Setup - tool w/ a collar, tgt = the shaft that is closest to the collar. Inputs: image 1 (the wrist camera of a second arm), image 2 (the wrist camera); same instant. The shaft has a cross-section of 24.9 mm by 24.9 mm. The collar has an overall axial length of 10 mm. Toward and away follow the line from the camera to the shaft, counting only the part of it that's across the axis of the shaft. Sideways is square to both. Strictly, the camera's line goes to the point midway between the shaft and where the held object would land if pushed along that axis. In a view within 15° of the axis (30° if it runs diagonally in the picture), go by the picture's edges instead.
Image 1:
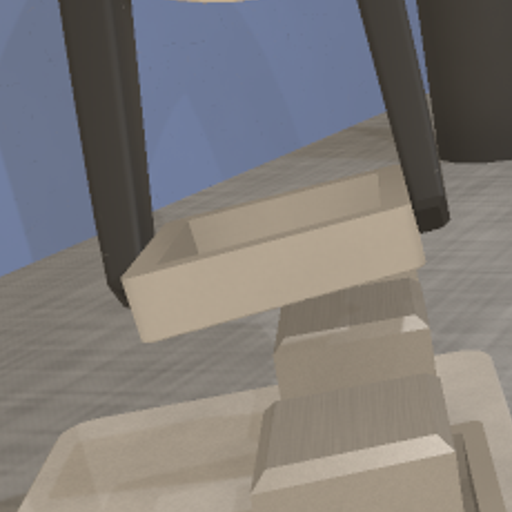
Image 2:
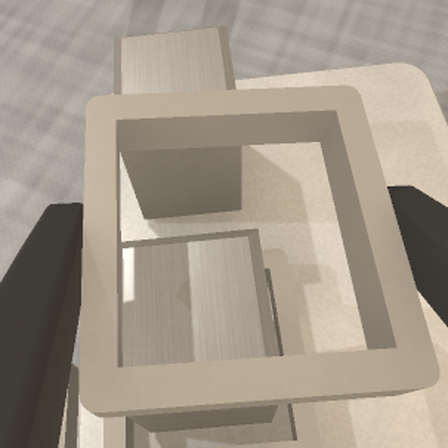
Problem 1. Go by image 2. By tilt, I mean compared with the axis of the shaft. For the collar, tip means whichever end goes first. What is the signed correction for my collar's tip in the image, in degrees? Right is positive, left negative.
6.6°
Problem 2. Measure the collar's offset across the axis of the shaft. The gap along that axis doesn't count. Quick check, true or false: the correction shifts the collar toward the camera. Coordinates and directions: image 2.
True
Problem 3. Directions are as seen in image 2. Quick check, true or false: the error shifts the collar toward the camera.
False
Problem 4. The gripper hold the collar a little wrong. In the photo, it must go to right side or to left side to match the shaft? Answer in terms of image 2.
Left side
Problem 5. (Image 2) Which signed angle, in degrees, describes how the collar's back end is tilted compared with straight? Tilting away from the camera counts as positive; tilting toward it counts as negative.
-3.4°
